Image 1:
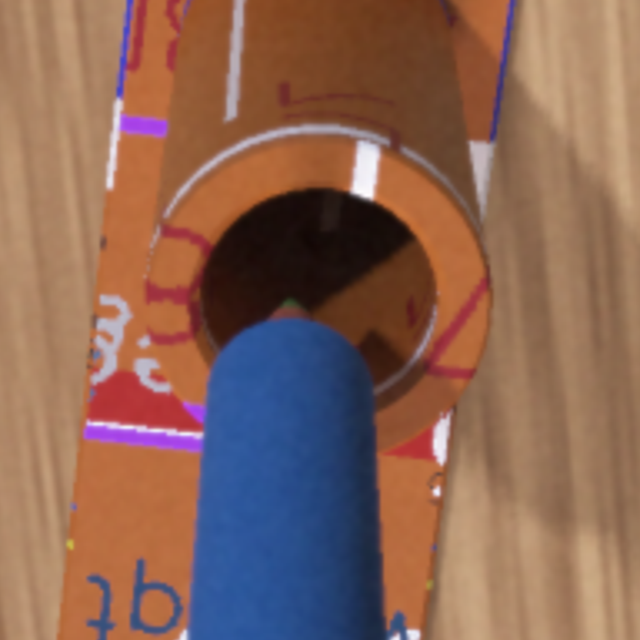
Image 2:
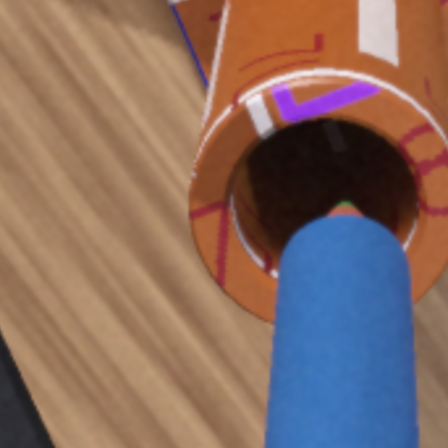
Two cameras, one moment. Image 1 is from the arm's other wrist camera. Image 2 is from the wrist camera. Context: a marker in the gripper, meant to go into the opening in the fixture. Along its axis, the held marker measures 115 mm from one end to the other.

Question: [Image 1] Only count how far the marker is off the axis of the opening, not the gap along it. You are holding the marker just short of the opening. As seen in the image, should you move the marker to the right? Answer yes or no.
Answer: Yes
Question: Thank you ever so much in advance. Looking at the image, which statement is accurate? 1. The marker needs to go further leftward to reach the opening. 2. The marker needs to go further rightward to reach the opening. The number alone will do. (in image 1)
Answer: 2
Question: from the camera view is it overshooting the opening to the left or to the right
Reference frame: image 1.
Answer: to the left
